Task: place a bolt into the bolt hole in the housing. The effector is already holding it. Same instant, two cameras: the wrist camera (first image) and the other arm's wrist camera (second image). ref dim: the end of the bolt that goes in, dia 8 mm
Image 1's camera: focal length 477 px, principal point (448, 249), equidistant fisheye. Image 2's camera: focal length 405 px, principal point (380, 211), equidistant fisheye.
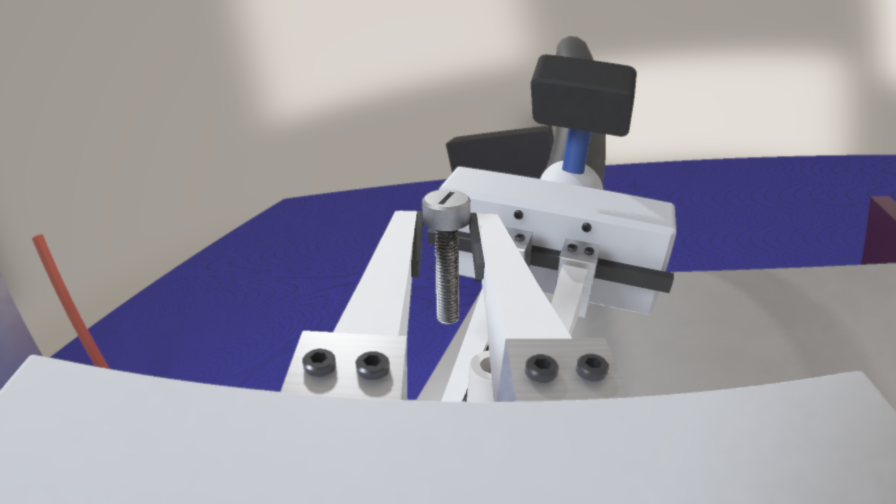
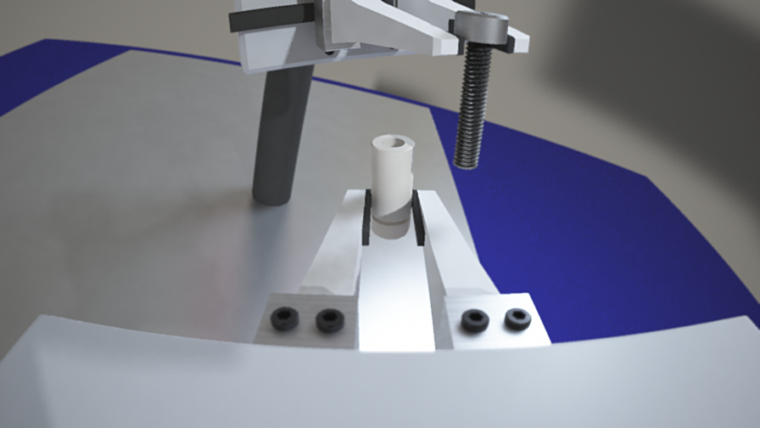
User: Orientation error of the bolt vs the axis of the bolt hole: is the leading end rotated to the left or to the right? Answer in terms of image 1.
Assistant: right
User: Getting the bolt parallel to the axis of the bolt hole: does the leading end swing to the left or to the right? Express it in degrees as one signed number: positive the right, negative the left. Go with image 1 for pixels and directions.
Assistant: -2
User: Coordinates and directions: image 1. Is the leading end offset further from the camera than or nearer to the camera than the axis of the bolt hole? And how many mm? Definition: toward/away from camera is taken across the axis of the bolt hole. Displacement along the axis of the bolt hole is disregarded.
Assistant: further, 23.4 mm
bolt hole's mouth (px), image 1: (493, 364)
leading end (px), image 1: (448, 317)
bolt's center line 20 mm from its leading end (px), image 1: (447, 271)
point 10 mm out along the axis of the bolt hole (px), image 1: (495, 341)
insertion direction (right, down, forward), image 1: [-0.02, 0.88, 0.48]
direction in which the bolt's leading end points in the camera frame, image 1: [0.01, 0.87, 0.49]
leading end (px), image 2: (465, 164)
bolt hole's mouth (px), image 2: (393, 142)
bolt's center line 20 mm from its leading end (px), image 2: (473, 103)
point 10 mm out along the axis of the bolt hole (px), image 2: (393, 115)
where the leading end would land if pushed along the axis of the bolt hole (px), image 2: (465, 166)
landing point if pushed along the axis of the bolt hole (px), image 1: (448, 319)
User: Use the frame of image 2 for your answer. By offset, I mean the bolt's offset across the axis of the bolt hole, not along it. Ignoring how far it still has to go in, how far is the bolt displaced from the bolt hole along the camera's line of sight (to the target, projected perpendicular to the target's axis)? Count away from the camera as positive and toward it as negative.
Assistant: -14.6 mm
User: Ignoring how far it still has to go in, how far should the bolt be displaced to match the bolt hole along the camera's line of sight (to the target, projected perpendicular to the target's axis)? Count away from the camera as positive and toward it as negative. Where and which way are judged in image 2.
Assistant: +14.6 mm
